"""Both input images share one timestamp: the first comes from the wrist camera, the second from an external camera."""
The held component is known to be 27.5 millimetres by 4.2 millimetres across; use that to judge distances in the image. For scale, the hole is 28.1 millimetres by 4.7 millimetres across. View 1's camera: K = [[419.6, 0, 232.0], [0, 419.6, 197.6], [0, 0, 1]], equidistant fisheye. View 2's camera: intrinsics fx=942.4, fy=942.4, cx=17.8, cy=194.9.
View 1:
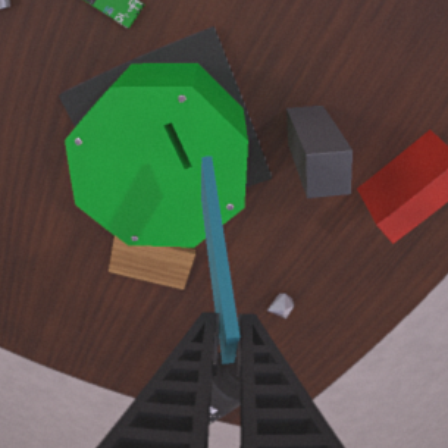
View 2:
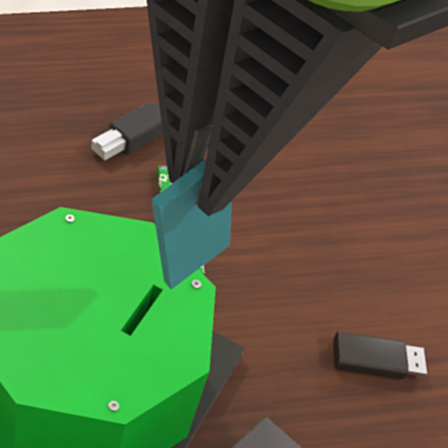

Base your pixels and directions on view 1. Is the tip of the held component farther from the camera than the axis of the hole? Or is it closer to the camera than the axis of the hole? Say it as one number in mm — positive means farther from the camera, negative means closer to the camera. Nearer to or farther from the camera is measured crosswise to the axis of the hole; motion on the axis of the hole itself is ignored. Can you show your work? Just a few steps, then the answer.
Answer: View 1: tip at (206, 178), hole at (178, 146)
View 2: tip at (196, 263), hole at (142, 309)
Let g be the gap along the axis, d the offset away from view 1's camera, and s the offset to the right in view 1
s ≈ 15.5 mm
In view 1 it looks 10.9 mm out along the axis: 0.42 g + 0.91 d - 0.08 s = 10.9
In view 2 it looks 21.1 mm out along the axis: 0.58 g - 0.53 d - 0.62 s = 21.1
Solving: g = 45.8 mm, d = -7.8 mm
Answer: -7.8

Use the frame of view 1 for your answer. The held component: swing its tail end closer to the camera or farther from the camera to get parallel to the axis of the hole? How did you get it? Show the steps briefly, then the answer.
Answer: Tip at (206, 178)
50 mm back along its center line: (220, 281)
If it were straight, that would be at (201, 250)
The difference has a component of 35.0 px farther from the camera
At about 2.2 px/mm, that's 35.0 / 2.2 = 15.9 mm
Its tail end leans asin(15.9 / 50) = 19° that way, so its tip points closer to the camera
Answer: Closer

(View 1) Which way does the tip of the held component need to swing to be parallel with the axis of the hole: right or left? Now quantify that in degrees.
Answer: Right, 10 deg

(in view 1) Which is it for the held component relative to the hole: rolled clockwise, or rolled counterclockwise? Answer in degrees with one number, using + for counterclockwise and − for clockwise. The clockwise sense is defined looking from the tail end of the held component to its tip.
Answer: -22
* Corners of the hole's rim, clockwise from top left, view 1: (163, 125), (171, 122), (192, 166), (184, 169)
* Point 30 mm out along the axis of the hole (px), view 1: (172, 172)
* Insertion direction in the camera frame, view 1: [-0.02, -0.51, 0.86]
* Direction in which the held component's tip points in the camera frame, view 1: [-0.14, -0.77, 0.62]
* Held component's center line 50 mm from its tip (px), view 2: (194, 211)
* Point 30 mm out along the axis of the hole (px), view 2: (151, 265)
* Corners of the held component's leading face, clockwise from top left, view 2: (163, 281), (222, 237), (229, 245), (171, 290)
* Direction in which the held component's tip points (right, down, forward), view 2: [0.19, 0.40, 0.90]
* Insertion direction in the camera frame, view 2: [-0.03, 0.66, 0.75]
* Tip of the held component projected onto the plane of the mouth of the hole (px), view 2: (178, 332)
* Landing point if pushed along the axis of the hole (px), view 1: (208, 137)

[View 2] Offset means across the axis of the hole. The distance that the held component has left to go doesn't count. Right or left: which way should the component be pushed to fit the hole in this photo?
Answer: It should be pushed to the left.
